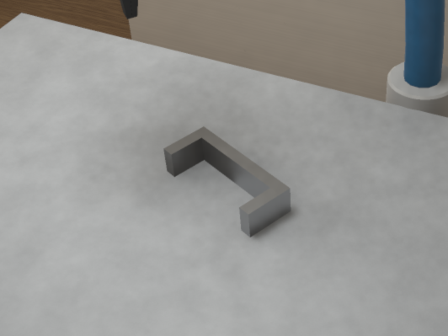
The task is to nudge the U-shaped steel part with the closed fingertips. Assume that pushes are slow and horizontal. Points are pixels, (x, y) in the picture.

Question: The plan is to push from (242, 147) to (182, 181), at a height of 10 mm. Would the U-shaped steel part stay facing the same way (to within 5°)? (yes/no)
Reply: no
